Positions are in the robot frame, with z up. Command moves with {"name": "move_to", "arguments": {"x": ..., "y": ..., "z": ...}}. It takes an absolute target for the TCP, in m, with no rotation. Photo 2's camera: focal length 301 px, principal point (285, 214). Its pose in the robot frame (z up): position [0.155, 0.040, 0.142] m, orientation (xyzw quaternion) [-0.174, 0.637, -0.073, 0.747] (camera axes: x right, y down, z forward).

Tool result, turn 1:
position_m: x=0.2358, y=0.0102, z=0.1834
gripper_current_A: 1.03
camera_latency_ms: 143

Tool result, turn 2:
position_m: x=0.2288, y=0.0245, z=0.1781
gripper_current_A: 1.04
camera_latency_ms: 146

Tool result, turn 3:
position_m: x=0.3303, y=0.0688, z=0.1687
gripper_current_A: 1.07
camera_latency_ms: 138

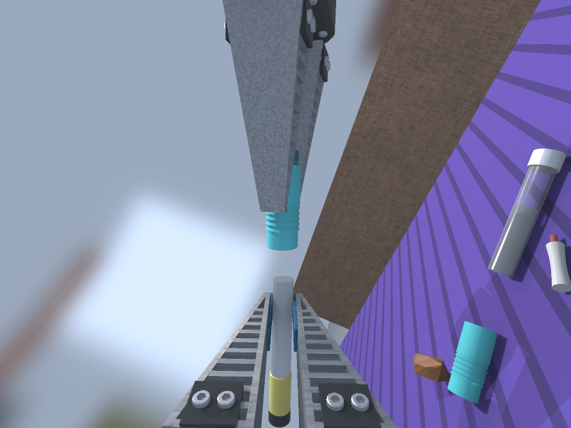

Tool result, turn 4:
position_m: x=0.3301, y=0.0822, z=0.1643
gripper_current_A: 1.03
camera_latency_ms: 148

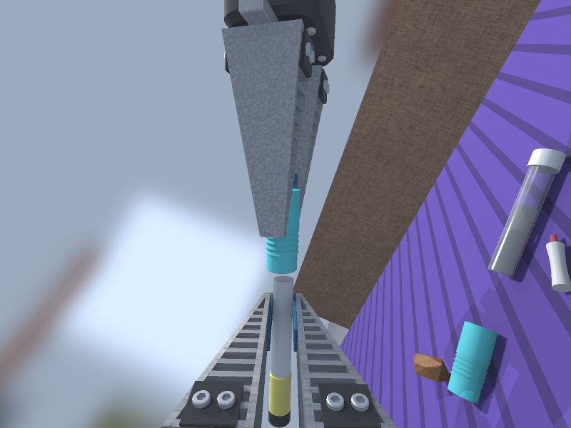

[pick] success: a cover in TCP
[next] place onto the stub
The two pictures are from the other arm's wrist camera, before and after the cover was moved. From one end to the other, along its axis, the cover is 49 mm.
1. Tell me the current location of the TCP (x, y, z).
x=0.3301, y=0.0822, z=0.1643

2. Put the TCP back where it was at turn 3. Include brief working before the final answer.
Now at x=0.3301, y=0.0822, z=0.1643
Move by x=0.0002, y=-0.0134, z=0.0044
x: 0.3301 + 0.0002 = 0.3303
y: 0.0822 - 0.0134 = 0.0688
z: 0.1643 + 0.0044 = 0.1687
Answer: {"name": "move_to", "arguments": {"x": 0.3303, "y": 0.0688, "z": 0.1687}}

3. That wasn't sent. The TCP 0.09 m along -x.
{"name": "move_to", "arguments": {"x": 0.2401, "y": 0.0822, "z": 0.1643}}
